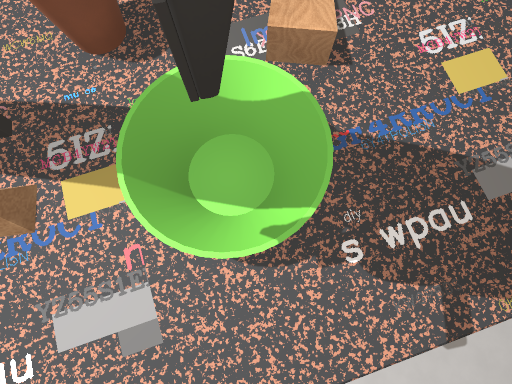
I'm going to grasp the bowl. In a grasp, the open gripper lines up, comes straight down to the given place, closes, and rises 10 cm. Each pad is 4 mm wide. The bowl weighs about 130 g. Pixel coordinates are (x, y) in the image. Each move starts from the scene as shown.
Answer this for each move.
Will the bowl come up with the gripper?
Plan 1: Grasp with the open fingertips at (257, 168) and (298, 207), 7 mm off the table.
No.
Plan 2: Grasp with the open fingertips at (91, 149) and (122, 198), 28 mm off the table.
No.
